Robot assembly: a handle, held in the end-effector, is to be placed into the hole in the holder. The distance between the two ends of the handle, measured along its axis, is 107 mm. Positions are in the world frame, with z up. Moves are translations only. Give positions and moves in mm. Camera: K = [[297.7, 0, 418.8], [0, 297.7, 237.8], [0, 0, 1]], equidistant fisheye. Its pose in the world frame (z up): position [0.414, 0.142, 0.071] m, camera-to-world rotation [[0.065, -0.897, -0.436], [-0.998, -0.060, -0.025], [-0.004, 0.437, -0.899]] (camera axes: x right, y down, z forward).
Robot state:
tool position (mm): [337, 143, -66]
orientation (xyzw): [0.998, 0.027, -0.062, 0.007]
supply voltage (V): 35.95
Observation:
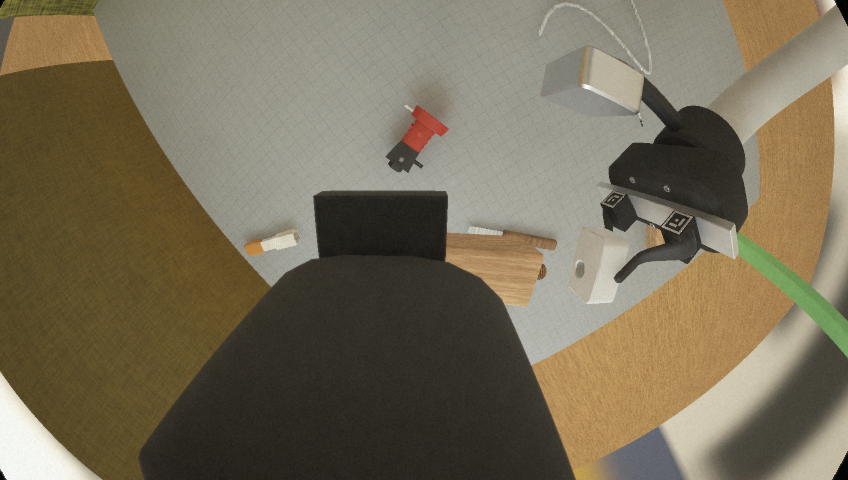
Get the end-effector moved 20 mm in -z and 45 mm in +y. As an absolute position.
[337, 188, -86]
